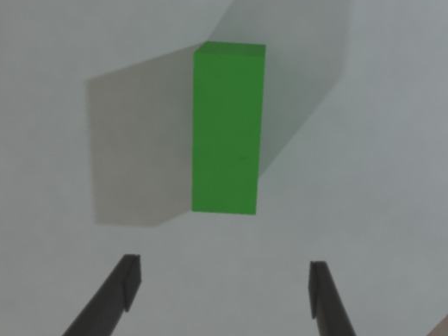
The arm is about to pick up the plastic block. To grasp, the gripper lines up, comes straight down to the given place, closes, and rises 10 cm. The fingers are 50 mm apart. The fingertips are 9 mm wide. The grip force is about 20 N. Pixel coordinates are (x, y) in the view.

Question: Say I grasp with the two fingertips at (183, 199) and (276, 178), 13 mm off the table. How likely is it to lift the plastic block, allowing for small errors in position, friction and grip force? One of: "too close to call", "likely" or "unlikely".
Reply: too close to call
